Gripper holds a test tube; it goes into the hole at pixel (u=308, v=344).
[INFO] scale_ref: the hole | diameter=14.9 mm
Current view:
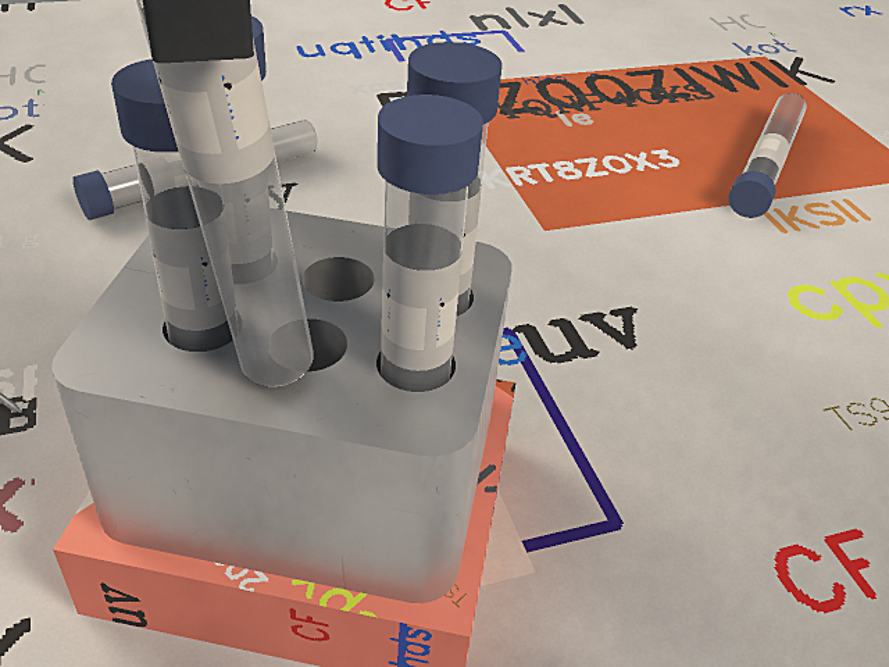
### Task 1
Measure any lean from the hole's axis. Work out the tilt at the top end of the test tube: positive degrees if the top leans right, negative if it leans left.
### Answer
-6°
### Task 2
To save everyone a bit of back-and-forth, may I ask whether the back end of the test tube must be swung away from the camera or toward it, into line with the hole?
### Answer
Away
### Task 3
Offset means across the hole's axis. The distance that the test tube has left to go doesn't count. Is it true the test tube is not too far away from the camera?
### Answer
Yes
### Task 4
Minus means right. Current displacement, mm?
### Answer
5.7 mm
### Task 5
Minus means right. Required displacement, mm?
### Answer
-5.7 mm
